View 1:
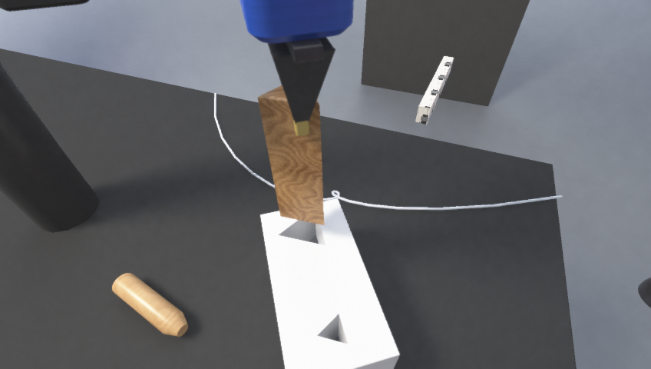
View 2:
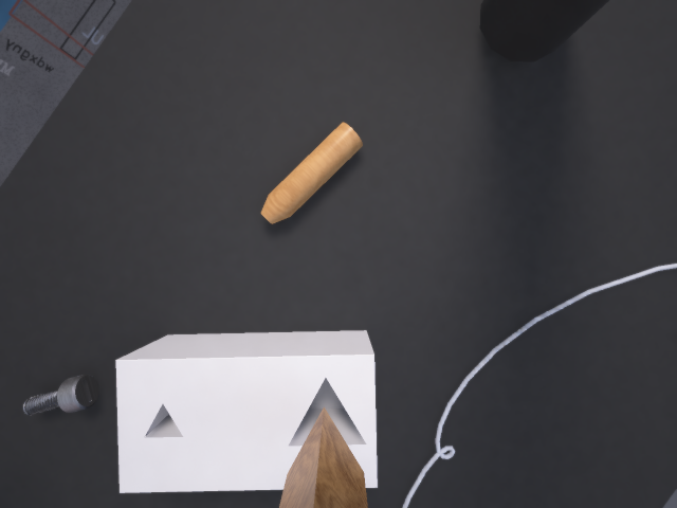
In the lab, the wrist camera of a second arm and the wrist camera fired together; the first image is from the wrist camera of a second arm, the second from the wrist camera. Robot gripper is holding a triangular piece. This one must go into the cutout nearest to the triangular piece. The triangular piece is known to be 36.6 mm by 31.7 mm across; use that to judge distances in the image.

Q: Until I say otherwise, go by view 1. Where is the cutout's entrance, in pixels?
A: (306, 228)

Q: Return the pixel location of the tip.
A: (306, 211)

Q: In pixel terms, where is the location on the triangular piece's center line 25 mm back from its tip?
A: (304, 190)

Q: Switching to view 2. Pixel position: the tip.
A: (325, 449)

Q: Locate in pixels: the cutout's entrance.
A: (326, 422)

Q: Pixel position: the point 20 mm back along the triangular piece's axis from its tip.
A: (323, 477)

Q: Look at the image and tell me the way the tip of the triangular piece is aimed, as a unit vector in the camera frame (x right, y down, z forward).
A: [0.00, -0.01, 1.00]

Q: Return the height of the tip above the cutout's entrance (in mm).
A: 22.3 mm

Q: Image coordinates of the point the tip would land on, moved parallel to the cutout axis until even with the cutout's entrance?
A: (326, 425)

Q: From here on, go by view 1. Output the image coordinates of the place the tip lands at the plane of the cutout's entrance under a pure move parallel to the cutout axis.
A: (307, 228)

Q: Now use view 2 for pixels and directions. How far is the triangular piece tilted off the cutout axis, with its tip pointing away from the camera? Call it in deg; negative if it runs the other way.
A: 0

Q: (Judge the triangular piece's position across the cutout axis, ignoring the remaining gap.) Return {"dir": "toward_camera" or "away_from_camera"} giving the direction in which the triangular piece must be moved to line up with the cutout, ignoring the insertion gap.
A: {"dir": "toward_camera"}

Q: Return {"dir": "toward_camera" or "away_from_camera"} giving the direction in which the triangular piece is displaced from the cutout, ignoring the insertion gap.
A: {"dir": "away_from_camera"}

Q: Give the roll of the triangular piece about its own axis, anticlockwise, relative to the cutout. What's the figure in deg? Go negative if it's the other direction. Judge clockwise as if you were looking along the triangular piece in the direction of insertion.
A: 0

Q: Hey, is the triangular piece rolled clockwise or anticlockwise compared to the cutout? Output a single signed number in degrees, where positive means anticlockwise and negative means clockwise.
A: 0
